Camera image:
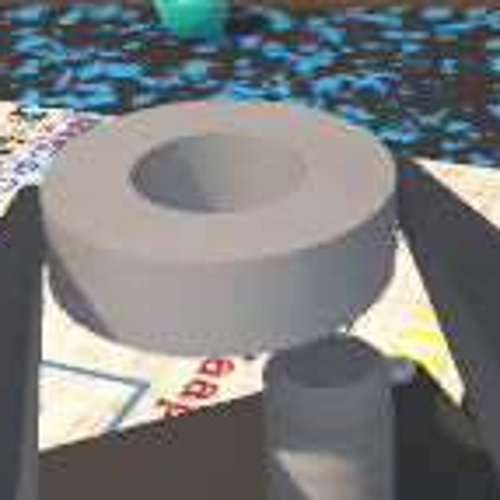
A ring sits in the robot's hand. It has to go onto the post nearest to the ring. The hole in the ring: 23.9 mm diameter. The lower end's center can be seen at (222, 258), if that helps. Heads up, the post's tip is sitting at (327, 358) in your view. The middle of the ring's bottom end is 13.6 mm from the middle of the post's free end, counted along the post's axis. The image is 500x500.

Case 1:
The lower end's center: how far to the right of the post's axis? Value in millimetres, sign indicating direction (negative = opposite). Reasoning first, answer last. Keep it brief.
Lower end at (222, 258), post at (327, 358)
Gap along the axis ≈ 13.6 mm
Pushed straight on, it lands at (227, 345)
Its miss has a component of 99.3 px to the left
Scale that way ≈ 7.21 px/mm
Offset = 99.3 / 7.21 = 13.8 mm
=> -13.8

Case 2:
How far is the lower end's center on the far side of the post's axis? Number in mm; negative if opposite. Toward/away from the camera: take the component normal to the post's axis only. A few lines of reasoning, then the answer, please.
Lower end at (222, 258), post at (327, 358)
Gap along the axis ≈ 13.6 mm
Pushed straight on, it lands at (227, 345)
Its miss has a component of 17.6 px further from the camera
Scale that way ≈ 4.11 px/mm
Offset = 17.6 / 4.11 = 4.3 mm
=> 4.3

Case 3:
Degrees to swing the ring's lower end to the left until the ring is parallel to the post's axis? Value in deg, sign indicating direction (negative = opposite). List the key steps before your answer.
Lower end at (222, 258)
10 mm back along its center line: (219, 193)
If it were straight, that would be at (218, 193)
The difference has a component of 0.9 px to the right
At about 7.41 px/mm, that's 0.9 / 7.41 = 0.1 mm
Its back end leans asin(0.1 / 10) = 1° that way, so its lower end points to the left
=> -1

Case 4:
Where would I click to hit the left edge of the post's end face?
(276, 360)

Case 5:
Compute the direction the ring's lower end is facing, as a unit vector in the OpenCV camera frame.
[0.02, 0.95, 0.31]

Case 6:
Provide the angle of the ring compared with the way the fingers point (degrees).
90

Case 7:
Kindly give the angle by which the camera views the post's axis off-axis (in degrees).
56
